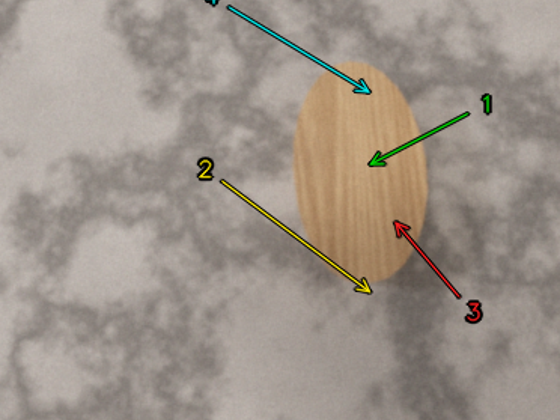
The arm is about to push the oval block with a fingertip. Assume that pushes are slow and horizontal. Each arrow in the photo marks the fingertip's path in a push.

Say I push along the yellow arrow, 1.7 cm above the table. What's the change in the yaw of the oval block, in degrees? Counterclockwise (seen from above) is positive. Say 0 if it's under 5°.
25
